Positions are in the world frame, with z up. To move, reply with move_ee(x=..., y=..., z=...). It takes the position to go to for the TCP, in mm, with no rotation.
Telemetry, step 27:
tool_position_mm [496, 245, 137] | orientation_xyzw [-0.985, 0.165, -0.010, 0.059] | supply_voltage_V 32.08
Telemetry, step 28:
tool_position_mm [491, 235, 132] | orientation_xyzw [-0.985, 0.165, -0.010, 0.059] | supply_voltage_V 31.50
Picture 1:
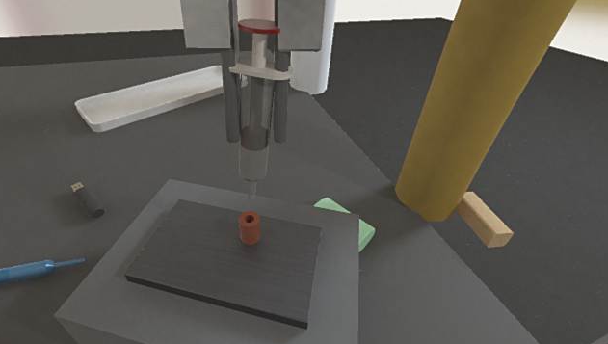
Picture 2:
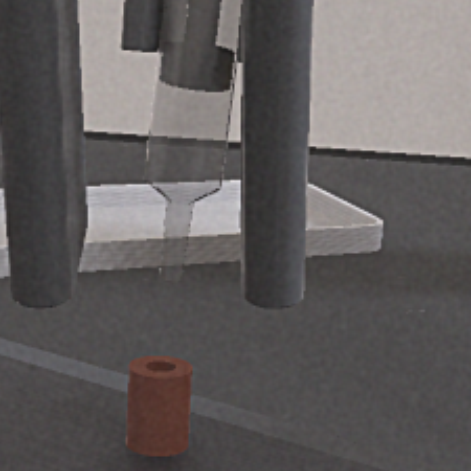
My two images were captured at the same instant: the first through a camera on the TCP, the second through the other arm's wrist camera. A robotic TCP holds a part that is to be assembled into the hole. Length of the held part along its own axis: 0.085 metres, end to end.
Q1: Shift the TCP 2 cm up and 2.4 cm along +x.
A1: move_ee(x=515, y=235, z=152)

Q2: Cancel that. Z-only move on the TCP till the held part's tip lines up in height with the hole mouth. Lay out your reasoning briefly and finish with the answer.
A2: Now at [491, 235, 132]
Move by [0, 0, -17]
x: 491 + 0 = 491
y: 235 + 0 = 235
z: 132 - 17 = 115
Answer: move_ee(x=491, y=235, z=115)

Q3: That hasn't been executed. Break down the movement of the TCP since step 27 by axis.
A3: [-5, -10, -5]

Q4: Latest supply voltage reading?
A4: 31.50 V
